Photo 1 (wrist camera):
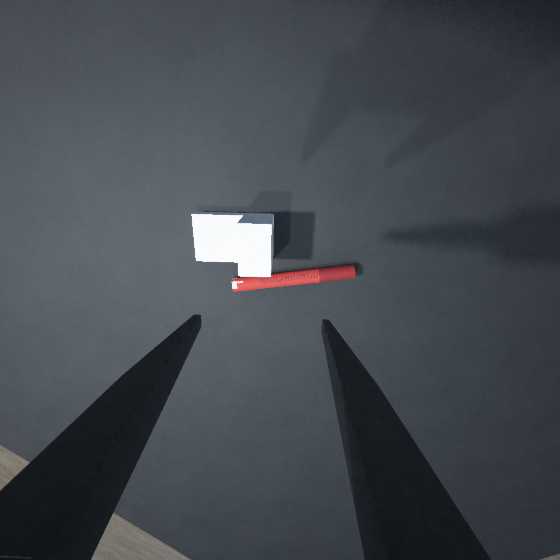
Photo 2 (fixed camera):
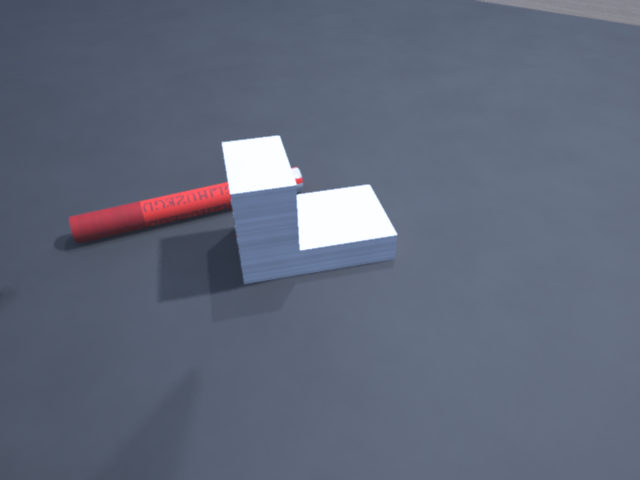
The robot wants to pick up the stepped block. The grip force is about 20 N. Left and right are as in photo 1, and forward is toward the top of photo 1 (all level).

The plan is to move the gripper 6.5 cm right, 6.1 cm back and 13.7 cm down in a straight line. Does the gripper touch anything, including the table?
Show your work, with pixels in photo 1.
Path of the gripper's tip: (261, 322) to (334, 304)
Height above the table: 17.9 cm to 4.2 cm
Nothing is in the way.
Answer: No
